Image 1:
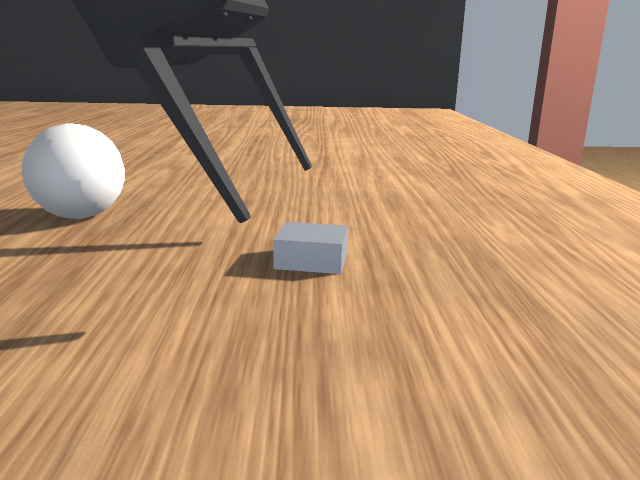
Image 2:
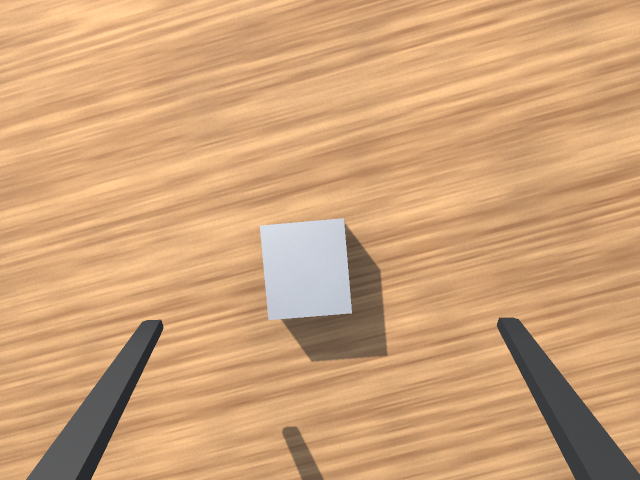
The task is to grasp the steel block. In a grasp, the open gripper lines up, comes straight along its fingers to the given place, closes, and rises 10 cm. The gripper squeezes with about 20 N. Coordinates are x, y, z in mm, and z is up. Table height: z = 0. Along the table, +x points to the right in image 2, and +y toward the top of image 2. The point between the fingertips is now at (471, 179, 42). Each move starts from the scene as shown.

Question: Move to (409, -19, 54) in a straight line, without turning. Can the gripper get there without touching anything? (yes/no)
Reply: yes

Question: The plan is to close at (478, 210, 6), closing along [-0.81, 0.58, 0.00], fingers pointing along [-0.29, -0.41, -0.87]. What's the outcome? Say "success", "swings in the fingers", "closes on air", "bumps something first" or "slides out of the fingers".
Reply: slides out of the fingers

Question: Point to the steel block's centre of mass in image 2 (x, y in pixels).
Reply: (307, 267)

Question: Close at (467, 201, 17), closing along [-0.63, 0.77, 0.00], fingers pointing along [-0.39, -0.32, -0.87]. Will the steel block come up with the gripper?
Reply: No

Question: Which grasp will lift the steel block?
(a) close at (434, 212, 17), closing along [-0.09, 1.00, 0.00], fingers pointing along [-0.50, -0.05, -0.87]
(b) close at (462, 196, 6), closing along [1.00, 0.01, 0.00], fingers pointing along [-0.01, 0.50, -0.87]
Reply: (b)

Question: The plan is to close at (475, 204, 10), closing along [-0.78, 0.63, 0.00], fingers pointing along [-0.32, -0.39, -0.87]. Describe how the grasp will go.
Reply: It slips out as the fingers close.

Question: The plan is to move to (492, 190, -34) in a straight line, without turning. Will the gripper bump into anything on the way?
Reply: Yes.

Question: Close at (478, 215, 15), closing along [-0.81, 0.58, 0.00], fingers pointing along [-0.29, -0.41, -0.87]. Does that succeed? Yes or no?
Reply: No

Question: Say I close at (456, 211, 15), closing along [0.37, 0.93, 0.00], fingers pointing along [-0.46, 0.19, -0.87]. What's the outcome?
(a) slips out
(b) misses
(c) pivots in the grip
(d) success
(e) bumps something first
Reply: a

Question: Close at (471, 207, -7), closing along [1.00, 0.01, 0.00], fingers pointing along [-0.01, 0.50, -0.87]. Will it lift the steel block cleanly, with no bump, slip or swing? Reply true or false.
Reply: false
